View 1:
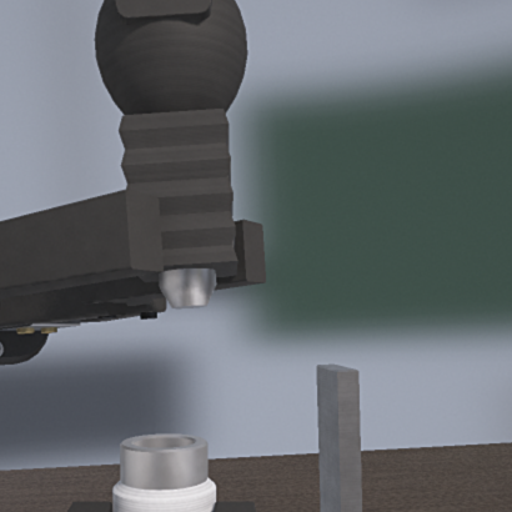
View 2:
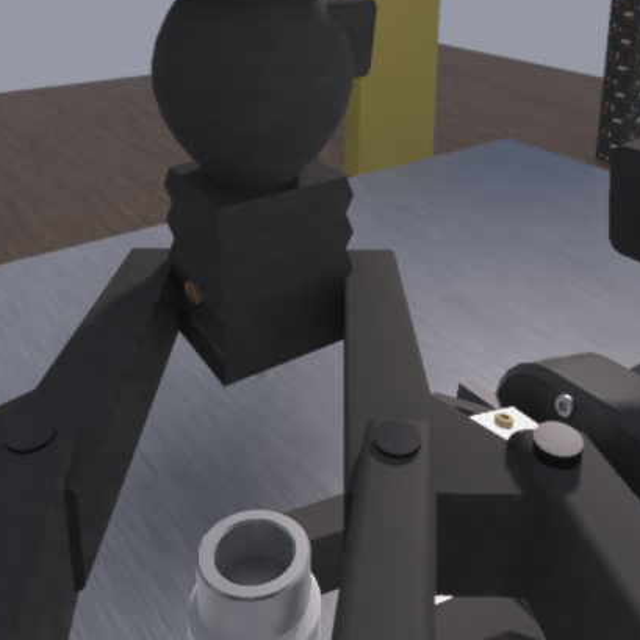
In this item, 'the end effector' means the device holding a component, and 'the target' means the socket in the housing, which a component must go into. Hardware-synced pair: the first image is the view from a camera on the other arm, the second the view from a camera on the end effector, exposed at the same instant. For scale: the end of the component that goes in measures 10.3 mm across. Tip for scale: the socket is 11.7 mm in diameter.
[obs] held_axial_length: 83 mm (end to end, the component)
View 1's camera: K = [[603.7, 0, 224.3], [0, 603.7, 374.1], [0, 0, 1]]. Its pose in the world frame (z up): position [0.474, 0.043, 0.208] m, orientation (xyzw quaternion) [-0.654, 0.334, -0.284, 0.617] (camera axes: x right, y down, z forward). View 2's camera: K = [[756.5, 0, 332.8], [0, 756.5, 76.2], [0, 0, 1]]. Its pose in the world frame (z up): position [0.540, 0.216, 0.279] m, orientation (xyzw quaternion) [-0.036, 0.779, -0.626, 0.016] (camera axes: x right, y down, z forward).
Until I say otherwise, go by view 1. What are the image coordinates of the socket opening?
[164, 441]

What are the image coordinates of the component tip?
[189, 307]

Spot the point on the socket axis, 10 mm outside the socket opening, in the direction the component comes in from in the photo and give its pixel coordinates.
[163, 389]

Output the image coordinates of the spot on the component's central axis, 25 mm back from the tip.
[179, 167]

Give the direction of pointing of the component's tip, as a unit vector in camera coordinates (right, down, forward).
[0.07, 1.00, 0.04]

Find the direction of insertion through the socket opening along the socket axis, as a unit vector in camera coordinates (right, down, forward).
[0.00, 1.00, 0.08]

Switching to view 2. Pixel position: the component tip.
[261, 365]

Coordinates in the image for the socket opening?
[253, 550]

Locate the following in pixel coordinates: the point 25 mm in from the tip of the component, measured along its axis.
[257, 212]

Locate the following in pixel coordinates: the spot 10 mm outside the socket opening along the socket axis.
[252, 490]

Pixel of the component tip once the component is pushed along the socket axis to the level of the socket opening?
[264, 514]

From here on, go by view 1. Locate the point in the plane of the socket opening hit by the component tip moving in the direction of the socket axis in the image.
[190, 446]

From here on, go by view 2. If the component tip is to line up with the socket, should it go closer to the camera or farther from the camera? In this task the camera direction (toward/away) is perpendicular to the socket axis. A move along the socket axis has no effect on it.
Closer

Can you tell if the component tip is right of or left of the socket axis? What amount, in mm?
2 mm right

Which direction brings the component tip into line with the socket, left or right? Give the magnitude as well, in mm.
2 mm left

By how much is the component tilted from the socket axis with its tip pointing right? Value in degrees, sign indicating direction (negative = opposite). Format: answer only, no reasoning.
1

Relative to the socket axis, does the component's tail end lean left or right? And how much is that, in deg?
1° left

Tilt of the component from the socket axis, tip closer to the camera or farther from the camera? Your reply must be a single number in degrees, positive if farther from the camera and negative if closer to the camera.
4

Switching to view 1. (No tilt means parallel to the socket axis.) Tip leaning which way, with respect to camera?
Toward the camera.

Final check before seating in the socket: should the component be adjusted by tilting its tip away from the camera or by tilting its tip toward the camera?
It should be adjusted by tilting its tip 3° away from the camera.

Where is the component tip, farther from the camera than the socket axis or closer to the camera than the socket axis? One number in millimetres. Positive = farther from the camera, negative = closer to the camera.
-5

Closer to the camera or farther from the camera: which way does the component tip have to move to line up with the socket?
Farther
